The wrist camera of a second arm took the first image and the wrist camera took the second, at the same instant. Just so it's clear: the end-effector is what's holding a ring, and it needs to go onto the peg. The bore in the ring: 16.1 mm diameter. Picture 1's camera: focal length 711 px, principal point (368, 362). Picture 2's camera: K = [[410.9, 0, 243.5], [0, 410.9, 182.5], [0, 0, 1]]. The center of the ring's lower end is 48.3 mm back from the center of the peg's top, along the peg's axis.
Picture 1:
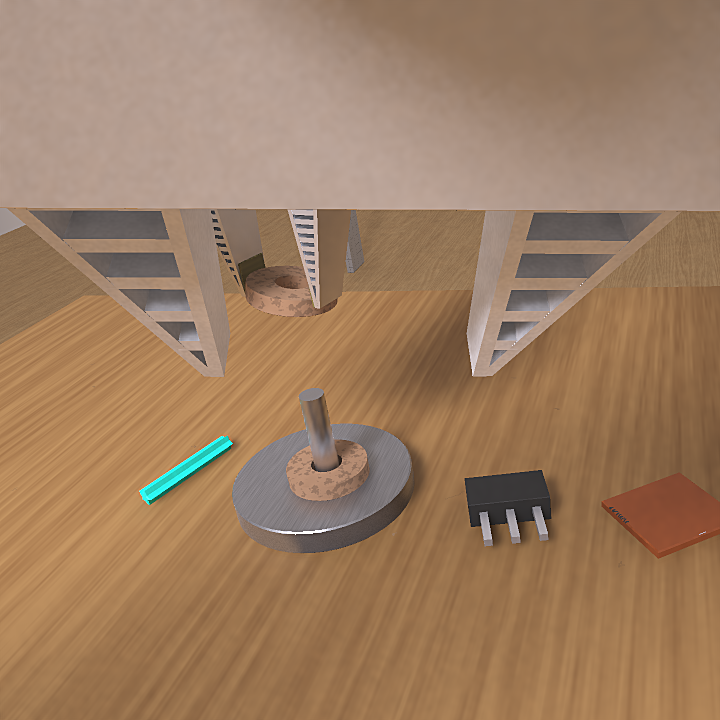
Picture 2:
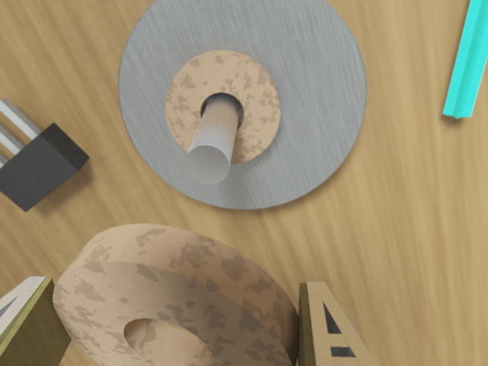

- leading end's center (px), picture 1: (291, 298)
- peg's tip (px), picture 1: (311, 394)
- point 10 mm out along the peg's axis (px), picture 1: (307, 376)
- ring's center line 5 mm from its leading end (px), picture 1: (292, 288)
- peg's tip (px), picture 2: (207, 165)
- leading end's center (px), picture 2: (186, 308)
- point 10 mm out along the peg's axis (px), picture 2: (201, 183)
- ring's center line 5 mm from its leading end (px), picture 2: (175, 332)
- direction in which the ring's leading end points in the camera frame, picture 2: [0.26, -0.60, 0.75]
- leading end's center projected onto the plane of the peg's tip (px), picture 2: (217, 177)
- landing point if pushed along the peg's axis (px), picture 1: (312, 389)
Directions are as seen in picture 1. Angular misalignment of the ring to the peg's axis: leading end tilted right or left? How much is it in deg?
left, 14°
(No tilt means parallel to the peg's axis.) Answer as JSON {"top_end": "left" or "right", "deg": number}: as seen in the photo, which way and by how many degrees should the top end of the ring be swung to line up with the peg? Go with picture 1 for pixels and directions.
{"top_end": "left", "deg": 14}
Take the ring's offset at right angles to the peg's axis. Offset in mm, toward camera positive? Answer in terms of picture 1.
-4.4 mm
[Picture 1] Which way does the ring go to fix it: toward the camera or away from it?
Toward the camera, 4.4 mm.
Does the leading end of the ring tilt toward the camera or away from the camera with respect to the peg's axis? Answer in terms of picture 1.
away
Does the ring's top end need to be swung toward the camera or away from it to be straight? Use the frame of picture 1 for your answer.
The top end needs to be swung away from the camera.
